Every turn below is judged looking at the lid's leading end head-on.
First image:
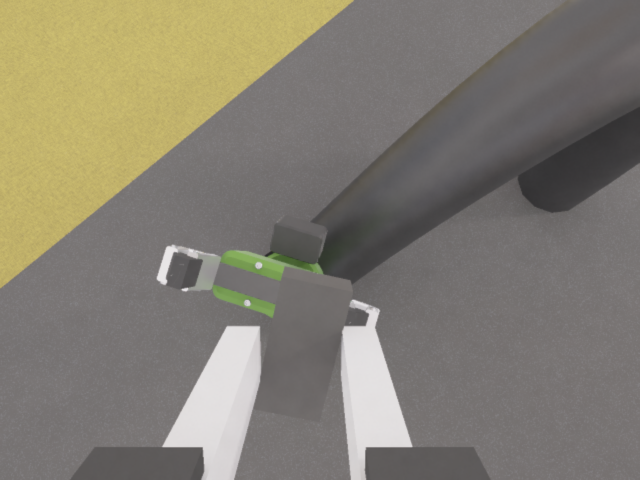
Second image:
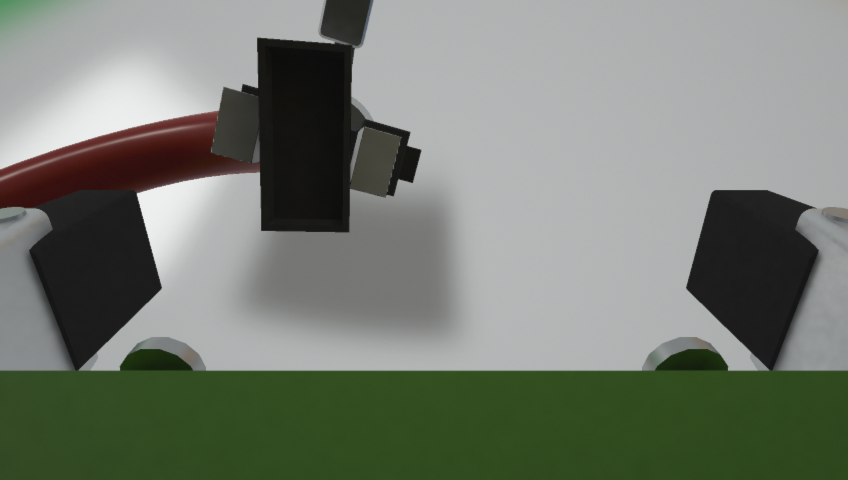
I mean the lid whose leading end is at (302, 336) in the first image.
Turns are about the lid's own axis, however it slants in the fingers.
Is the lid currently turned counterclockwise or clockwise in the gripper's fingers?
Counterclockwise

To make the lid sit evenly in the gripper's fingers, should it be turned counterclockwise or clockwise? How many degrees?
Clockwise, 12.7°
